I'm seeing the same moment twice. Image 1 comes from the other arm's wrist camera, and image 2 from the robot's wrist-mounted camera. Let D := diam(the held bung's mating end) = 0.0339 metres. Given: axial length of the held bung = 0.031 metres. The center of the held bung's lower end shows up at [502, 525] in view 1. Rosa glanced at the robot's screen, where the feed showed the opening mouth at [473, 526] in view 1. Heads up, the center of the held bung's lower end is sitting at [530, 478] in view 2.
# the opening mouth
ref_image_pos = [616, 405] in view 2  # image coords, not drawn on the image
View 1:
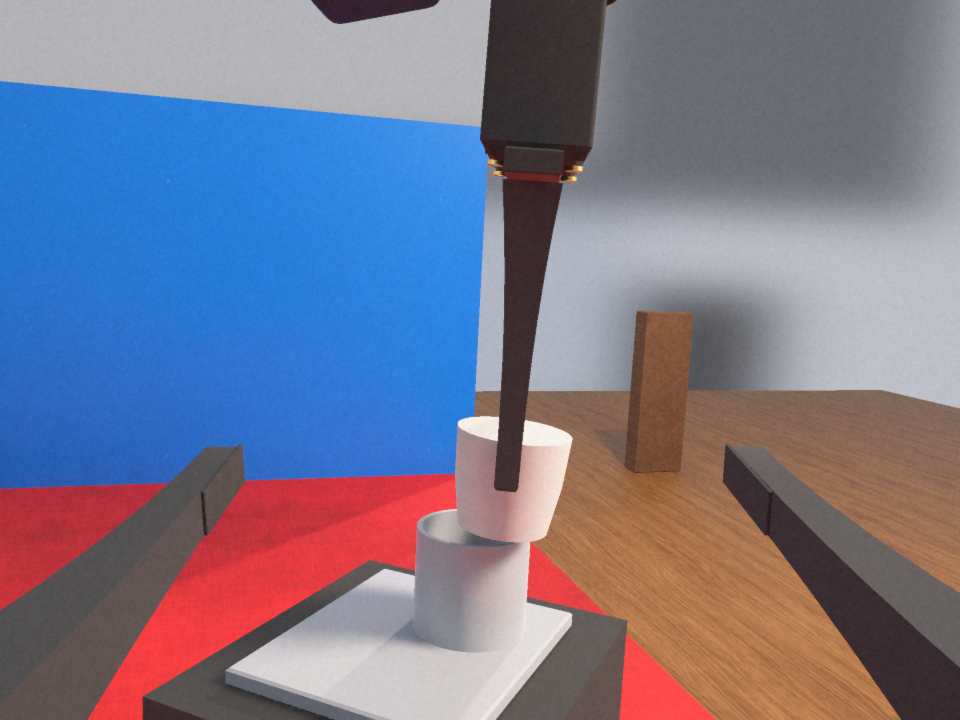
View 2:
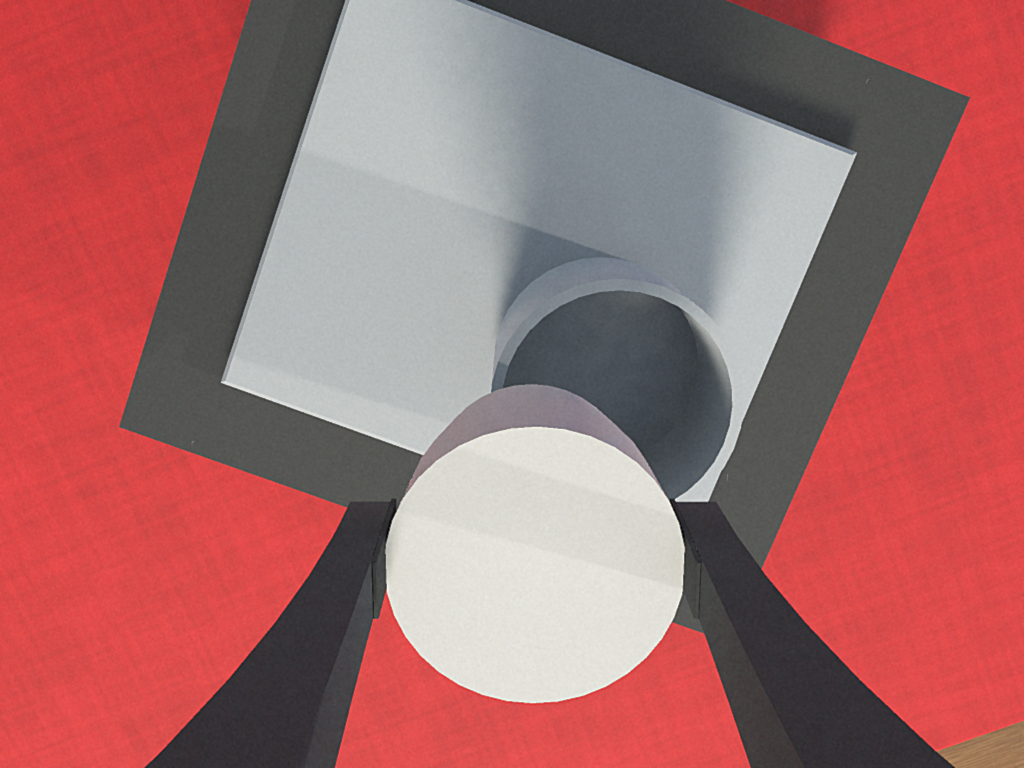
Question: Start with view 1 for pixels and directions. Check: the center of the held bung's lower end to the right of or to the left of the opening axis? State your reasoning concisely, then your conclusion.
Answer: Leading end at [502, 525], opening at [473, 526]
Gap along the axis ≈ 5.6 mm
Pushed straight in, it lands at [501, 542]
Its miss has a component of 28.1 px right
Scale that way ≈ 3.07 px/mm
Offset = 28.1 / 3.07 = 9.2 mm
=> right
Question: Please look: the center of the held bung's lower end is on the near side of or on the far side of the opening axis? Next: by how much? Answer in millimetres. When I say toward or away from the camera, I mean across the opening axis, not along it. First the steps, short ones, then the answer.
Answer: View 1: leading end at [502, 525], opening at [473, 526]
View 2: leading end at [530, 478], opening at [616, 405]
Let g be the gap along the axis, d the offset away from view 1's camera, and s the offset to the right in view 1
s ≈ 9.1 mm
In view 1 it looks 0.9 mm out along the axis: 0.95 g + 0.33 d - 0.01 s = 0.9
In view 2 it looks -15.7 mm across the axis (right is positive): 0.93 d - 0.36 s = -15.7
Solving: g = 5.7 mm, d = -13.4 mm
=> 13.4 mm to the near side
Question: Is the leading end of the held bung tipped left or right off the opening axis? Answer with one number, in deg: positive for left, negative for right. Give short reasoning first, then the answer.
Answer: Leading end at [502, 525]
10 mm back along its center line: [506, 495]
If it were straight, that would be at [503, 494]
The difference has a component of 2.3 px right
At about 3.18 px/mm, that's 2.3 / 3.18 = 0.7 mm
Its tail end leans asin(0.7 / 10) = 4° that way, so its leading end points left
=> +4
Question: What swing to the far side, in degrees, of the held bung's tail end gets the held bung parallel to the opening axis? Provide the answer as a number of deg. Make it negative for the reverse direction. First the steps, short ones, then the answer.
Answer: Leading end at [502, 525]
10 mm back along its center line: [506, 495]
If it were straight, that would be at [503, 494]
The difference has a component of 0.0 px to the near side
At about 0.93 px/mm, that's 0.0 / 0.93 = 0.0 mm
Its tail end leans asin(0.0 / 10) = 0° that way
=> 0
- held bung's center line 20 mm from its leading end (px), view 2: [533, 533]
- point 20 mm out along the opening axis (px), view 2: [630, 439]
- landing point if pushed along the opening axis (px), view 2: [530, 467]
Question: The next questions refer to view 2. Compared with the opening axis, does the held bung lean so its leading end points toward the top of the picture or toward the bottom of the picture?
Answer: up
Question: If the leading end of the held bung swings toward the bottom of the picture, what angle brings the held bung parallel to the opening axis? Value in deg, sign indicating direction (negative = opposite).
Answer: +4
